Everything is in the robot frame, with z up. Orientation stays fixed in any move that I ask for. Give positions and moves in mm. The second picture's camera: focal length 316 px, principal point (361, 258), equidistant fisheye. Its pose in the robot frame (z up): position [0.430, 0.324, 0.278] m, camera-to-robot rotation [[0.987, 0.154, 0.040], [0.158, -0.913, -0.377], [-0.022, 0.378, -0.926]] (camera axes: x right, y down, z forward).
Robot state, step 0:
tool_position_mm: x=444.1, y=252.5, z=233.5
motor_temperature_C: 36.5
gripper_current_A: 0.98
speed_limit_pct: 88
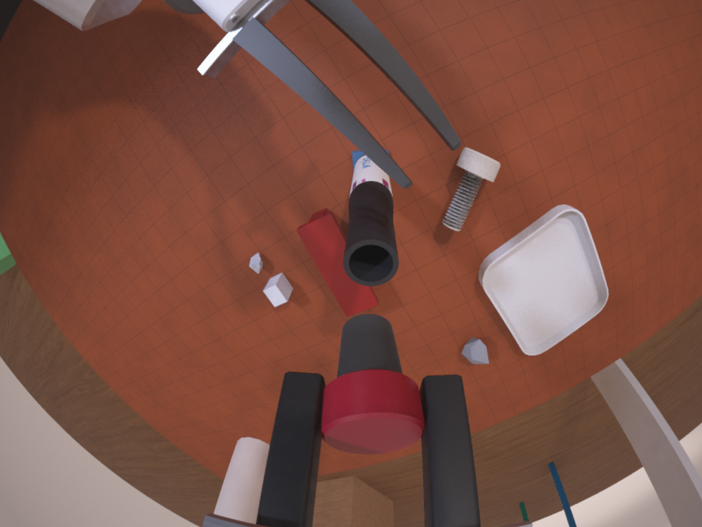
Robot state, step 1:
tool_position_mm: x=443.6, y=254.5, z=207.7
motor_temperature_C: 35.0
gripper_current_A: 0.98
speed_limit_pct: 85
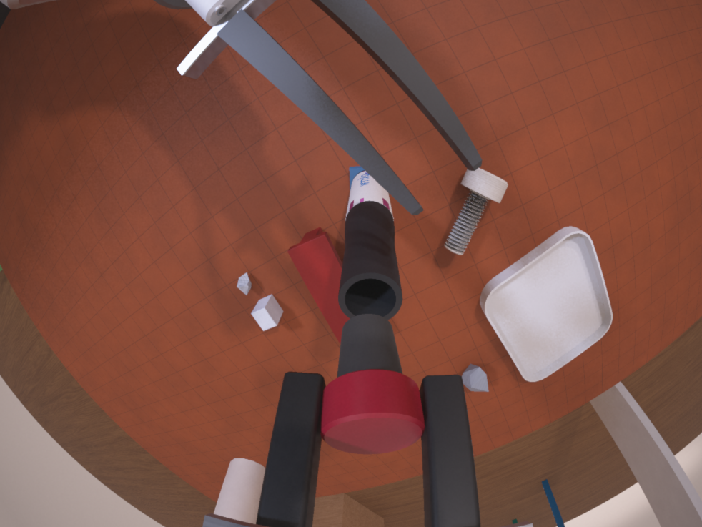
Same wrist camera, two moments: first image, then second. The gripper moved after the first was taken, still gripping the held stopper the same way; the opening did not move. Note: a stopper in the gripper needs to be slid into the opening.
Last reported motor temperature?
35.0 C

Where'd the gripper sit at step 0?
x=444.1, y=252.5, z=233.5
